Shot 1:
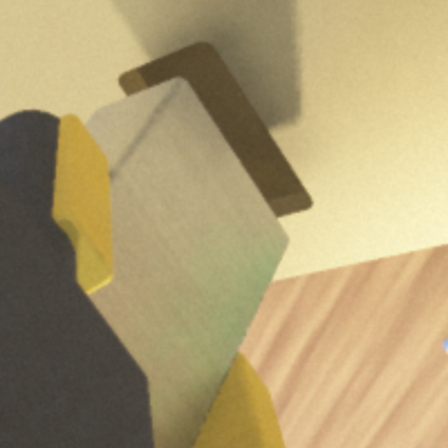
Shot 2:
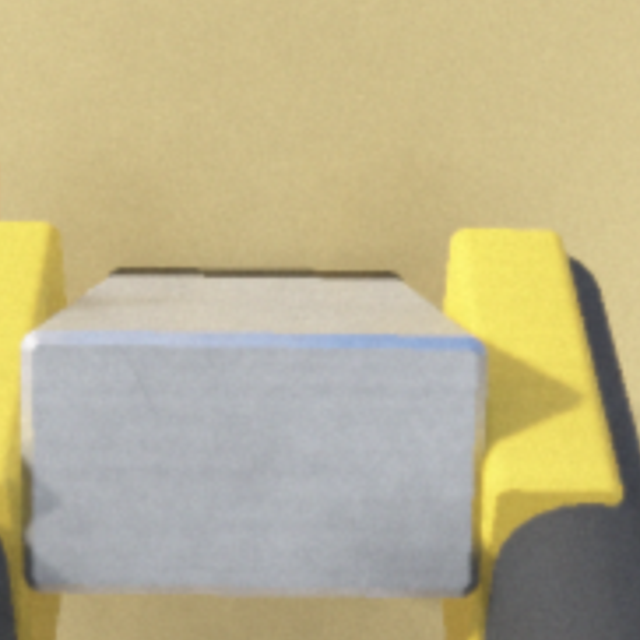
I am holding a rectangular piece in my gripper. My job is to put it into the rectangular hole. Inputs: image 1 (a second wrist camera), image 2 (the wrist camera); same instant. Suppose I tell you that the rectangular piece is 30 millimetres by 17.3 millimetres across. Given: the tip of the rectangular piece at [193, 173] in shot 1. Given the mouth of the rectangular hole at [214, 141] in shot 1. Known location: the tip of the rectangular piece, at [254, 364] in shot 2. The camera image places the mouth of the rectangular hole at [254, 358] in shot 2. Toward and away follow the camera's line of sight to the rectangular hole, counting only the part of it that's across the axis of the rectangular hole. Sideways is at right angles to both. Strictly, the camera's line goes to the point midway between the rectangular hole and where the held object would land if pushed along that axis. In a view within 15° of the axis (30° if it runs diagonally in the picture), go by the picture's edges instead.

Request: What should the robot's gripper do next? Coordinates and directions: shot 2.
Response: It's lined up and straight, so push it straight in.
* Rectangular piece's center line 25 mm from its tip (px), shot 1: [122, 287]
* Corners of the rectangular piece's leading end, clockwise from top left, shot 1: [100, 110], [183, 78], [287, 237], [202, 258]
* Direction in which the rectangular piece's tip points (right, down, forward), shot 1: [0.44, -0.52, 0.73]
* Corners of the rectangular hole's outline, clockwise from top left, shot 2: [104, 266], [407, 271], [402, 447], [104, 443]
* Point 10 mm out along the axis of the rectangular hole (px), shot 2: [254, 369]
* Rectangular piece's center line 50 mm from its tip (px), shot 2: [253, 446]
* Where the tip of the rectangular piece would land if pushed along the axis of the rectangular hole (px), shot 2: [255, 355]
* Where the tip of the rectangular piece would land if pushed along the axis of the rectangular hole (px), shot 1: [213, 141]
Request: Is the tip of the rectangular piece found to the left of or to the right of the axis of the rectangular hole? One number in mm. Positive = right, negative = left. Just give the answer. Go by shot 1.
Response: -0.1
